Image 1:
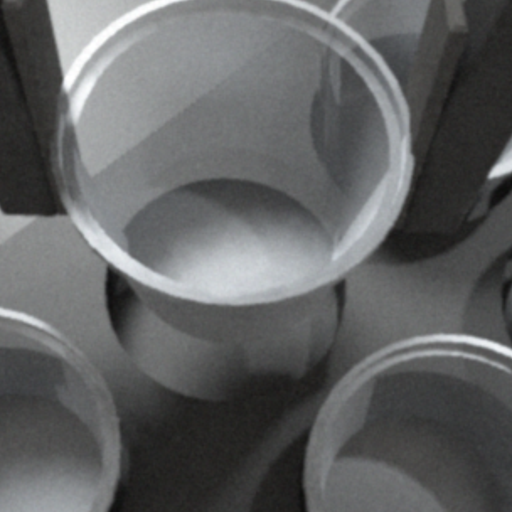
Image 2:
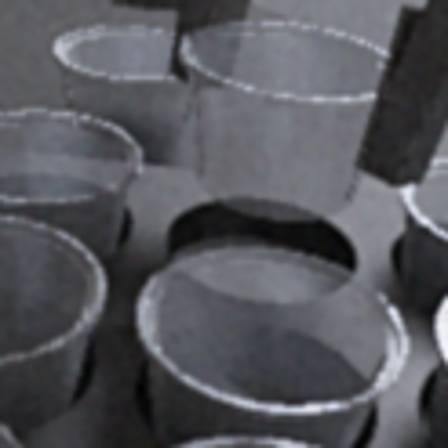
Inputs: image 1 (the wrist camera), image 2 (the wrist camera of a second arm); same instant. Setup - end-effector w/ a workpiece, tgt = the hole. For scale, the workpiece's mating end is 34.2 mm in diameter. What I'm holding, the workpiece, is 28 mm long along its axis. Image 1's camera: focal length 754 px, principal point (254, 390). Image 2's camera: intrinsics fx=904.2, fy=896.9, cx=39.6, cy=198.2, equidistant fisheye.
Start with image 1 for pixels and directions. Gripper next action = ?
It's lined up and straight, so guide it straight in.
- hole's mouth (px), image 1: (226, 284)
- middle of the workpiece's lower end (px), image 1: (231, 241)
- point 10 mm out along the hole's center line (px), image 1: (226, 260)
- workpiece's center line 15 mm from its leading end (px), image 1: (232, 190)
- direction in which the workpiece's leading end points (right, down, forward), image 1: [-0.04, 0.27, 0.96]
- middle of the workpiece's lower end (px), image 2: (275, 179)
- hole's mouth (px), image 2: (262, 245)
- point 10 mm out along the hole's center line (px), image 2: (269, 206)
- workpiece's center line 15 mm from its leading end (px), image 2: (285, 114)
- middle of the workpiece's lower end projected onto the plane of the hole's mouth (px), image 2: (265, 246)
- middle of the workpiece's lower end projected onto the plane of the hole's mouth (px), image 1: (229, 284)
